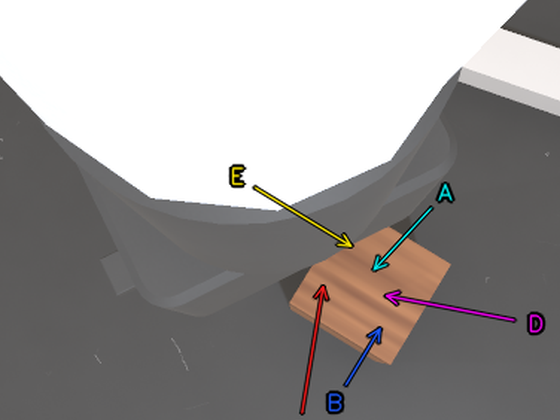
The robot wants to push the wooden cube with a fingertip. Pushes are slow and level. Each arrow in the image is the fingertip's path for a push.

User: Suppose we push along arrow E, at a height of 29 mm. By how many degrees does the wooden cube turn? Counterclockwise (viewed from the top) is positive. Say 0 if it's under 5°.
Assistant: -20
